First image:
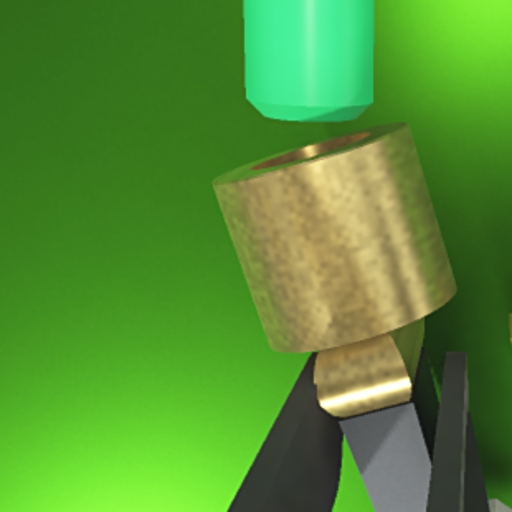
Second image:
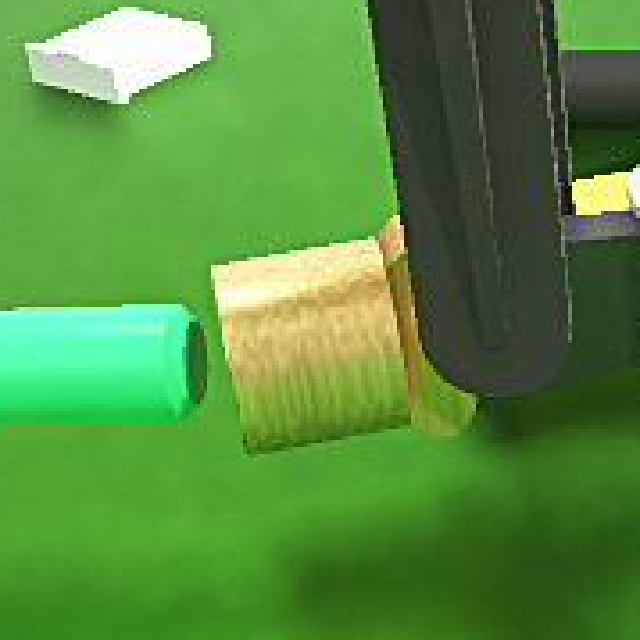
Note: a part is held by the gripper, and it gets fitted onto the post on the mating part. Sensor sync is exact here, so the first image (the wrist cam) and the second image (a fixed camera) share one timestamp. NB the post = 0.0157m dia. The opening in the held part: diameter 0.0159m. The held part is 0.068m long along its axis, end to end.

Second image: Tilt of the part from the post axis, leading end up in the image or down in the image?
down

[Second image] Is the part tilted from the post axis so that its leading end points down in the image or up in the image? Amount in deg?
down, 9°

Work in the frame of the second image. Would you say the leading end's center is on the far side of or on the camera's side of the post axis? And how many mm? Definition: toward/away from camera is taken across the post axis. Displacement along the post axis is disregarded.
0.0 mm

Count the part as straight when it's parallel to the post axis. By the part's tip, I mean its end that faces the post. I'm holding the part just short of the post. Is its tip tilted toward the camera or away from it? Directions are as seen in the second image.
Toward the camera.

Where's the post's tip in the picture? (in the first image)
[310, 115]

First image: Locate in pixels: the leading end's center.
[310, 151]

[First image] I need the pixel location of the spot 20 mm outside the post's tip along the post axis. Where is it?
[311, 271]

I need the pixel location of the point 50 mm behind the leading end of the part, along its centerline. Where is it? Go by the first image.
[422, 498]

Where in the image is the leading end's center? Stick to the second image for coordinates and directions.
[227, 362]

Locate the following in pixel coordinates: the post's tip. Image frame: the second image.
[195, 362]

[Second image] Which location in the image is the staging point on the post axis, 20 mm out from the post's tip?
[342, 357]

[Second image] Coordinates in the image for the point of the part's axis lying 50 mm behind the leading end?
[590, 294]

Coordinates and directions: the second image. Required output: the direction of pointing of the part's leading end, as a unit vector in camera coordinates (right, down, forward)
[-0.97, 0.19, -0.17]

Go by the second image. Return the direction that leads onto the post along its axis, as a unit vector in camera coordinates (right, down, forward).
[-1.00, 0.03, 0.09]

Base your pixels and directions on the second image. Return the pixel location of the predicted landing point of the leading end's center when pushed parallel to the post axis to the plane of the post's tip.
[195, 363]

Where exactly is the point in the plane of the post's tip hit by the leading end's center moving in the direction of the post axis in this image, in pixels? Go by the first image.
[310, 115]

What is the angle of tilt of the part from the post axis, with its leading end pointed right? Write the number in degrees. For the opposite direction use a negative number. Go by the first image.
-18

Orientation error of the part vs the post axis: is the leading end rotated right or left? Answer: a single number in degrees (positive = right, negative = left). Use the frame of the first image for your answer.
-18
